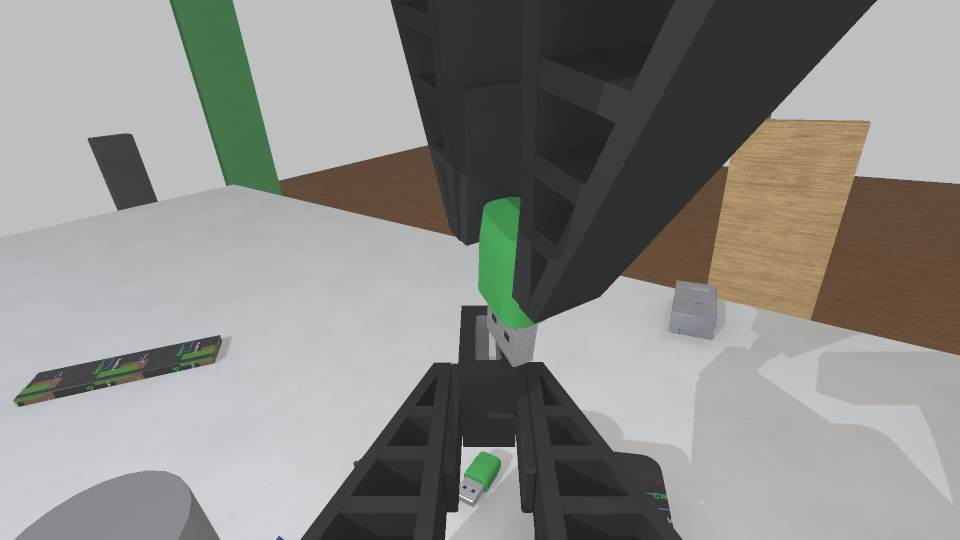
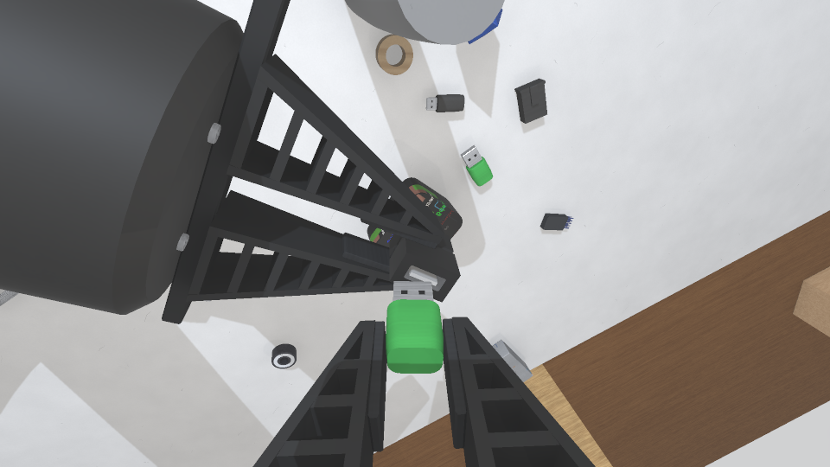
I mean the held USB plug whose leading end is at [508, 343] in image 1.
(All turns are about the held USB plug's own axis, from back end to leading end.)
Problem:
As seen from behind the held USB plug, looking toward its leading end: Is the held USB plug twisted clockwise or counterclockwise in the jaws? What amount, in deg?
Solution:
clockwise, 4 degrees

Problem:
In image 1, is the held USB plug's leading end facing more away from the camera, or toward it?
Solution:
away

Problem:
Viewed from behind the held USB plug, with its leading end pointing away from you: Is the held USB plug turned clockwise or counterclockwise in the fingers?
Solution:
clockwise

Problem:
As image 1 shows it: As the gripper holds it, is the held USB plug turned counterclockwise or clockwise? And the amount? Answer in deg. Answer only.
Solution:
clockwise, 4 degrees
